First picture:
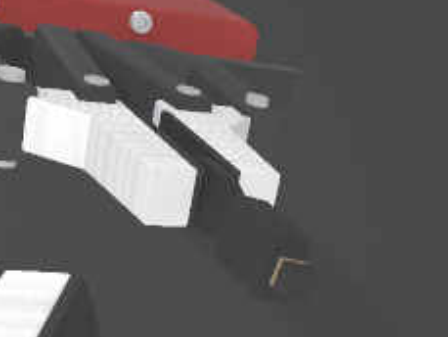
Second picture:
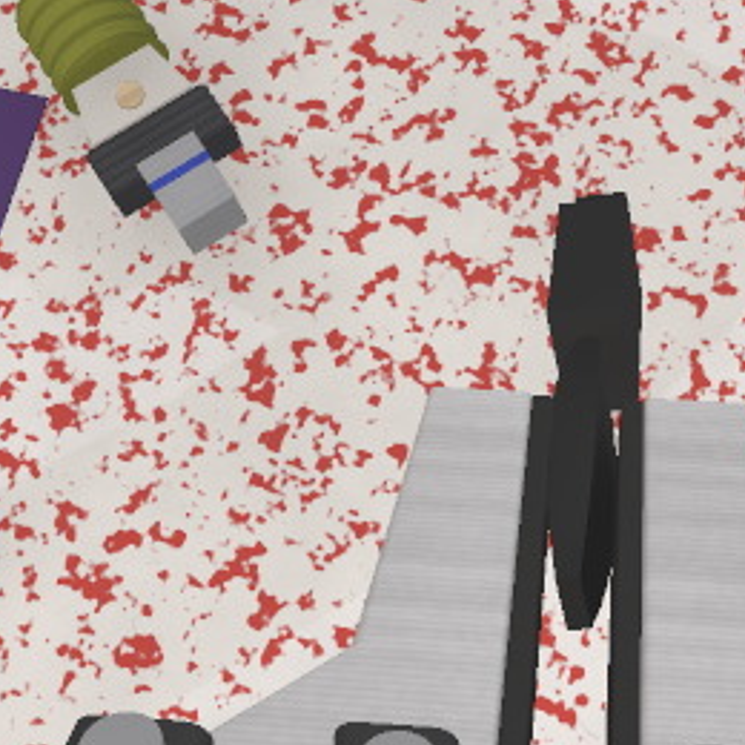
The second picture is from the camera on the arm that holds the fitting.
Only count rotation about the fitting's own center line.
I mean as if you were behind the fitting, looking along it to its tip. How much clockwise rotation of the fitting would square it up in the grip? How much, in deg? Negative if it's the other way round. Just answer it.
11

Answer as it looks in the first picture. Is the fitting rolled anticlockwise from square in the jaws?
no
